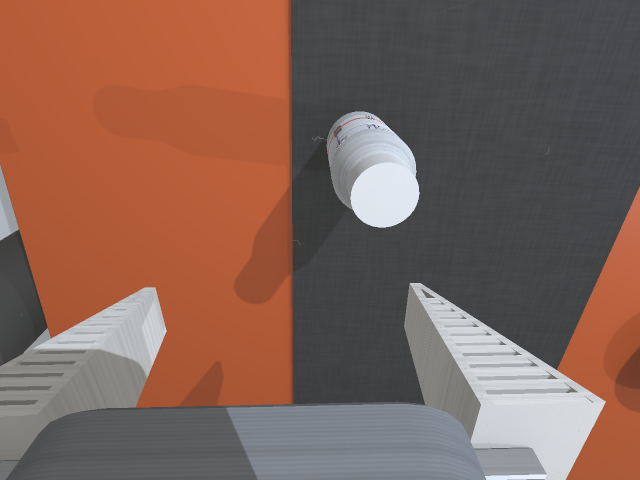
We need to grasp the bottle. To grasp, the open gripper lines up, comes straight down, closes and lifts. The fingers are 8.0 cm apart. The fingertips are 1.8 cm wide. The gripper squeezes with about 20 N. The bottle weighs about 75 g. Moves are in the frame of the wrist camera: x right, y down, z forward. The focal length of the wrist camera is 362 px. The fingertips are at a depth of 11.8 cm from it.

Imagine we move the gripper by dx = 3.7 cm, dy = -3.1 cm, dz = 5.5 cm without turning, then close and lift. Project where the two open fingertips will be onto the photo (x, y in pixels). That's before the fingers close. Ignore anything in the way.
(289, 222) and (456, 220)

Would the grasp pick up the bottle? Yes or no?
No

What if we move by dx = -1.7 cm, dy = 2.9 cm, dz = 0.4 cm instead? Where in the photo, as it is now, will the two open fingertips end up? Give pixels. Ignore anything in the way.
(113, 393) and (352, 388)

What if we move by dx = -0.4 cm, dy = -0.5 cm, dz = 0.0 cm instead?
(148, 293) and (394, 289)

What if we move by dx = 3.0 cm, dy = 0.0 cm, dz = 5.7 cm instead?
(274, 287) and (439, 284)
